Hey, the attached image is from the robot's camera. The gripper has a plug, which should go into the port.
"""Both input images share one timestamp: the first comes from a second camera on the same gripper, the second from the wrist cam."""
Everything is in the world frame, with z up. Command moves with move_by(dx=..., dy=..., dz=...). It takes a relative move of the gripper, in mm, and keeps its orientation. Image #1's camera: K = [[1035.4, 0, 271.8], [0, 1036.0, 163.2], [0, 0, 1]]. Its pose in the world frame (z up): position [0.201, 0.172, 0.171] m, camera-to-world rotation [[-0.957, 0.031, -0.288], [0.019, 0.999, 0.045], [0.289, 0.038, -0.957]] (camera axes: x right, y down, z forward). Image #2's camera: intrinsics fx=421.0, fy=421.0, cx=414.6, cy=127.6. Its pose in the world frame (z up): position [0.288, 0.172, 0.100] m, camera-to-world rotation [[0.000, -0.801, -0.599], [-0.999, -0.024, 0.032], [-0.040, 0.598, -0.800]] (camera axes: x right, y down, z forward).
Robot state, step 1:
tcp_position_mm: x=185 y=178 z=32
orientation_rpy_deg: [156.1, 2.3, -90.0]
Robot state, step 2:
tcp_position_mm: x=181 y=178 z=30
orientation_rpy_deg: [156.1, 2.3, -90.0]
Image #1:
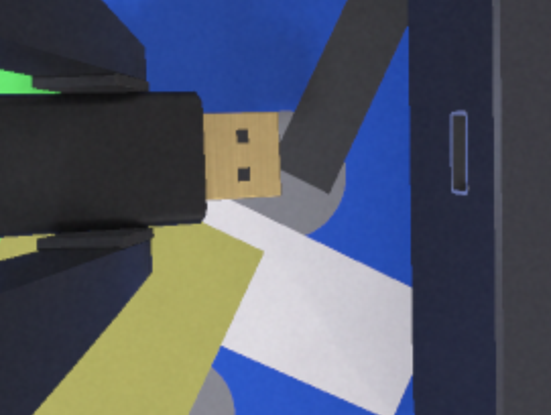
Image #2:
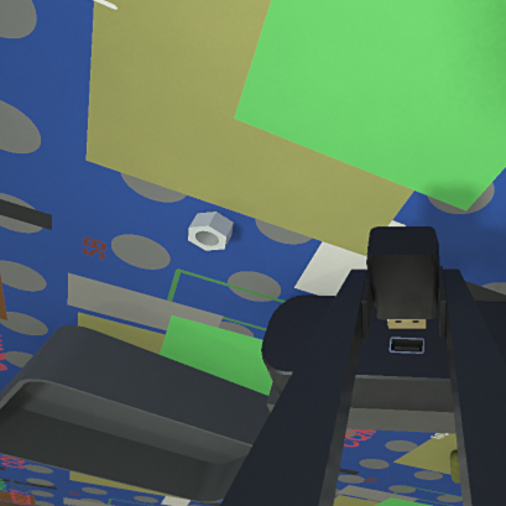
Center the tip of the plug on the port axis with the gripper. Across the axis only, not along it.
move_by(dx=0, dy=1, dz=-9)
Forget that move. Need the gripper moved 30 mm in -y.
move_by(dx=0, dy=-30, dz=0)
